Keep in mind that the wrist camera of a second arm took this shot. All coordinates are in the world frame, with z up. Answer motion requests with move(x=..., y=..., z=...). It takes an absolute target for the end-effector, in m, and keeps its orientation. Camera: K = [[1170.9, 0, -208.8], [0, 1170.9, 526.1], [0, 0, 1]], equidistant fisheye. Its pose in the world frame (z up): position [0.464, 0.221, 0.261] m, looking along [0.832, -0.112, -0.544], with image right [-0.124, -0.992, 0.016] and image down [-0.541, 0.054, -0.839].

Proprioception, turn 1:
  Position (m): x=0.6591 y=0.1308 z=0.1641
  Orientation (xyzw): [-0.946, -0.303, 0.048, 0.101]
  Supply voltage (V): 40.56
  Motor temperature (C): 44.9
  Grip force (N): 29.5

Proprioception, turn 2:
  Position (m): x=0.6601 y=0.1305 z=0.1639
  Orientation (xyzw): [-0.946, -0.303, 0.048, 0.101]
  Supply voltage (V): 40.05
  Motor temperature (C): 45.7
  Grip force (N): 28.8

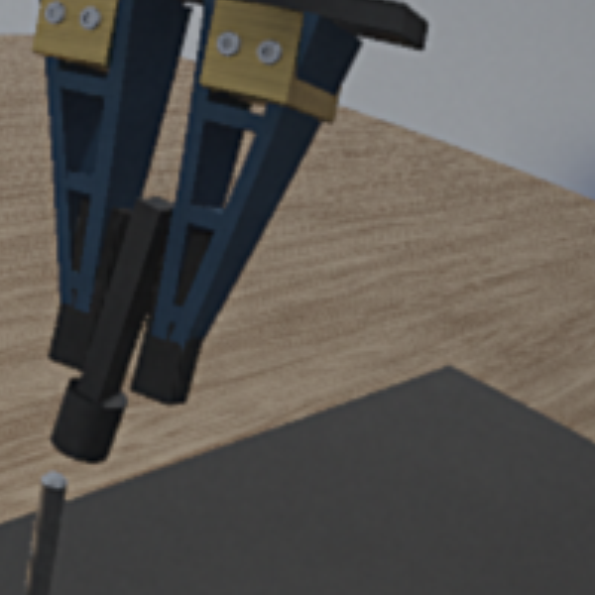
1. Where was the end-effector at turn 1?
x=0.6591 y=0.1308 z=0.1641

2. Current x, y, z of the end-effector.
x=0.6601 y=0.1305 z=0.1639
